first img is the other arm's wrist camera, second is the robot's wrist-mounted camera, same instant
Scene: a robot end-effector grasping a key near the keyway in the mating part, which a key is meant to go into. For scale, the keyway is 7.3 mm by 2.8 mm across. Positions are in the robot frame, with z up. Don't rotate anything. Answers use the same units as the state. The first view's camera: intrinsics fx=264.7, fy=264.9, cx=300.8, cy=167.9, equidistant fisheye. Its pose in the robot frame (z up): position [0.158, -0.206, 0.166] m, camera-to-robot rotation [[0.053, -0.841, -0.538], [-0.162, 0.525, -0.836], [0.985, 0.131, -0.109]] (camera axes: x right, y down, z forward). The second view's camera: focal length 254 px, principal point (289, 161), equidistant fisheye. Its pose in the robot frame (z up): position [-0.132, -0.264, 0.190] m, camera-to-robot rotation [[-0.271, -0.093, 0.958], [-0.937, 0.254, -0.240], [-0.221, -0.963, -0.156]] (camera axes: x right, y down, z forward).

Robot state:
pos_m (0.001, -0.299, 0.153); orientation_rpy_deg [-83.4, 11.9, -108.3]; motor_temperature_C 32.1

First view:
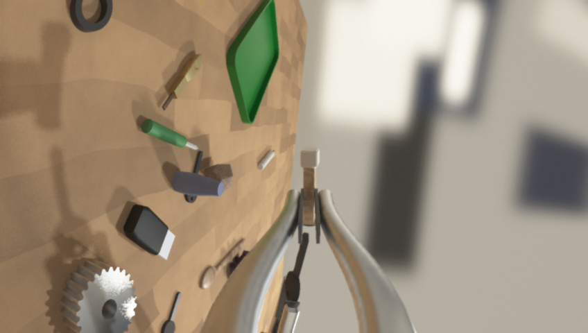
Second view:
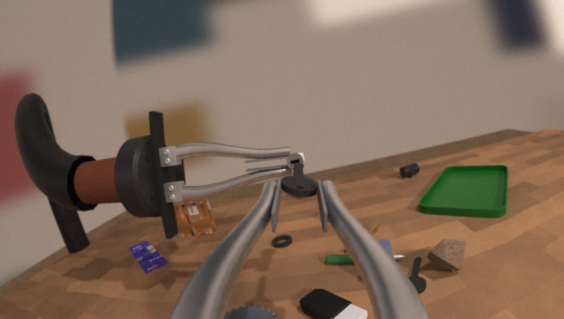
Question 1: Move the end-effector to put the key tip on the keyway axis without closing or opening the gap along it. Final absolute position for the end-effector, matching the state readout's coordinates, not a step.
(0.002, -0.296, 0.155)
